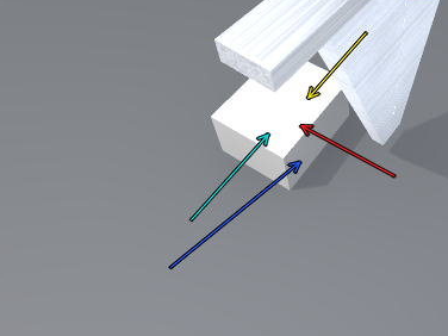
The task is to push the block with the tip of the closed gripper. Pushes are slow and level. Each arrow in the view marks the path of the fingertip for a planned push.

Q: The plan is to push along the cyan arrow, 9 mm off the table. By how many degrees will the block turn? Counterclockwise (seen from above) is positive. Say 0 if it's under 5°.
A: 0
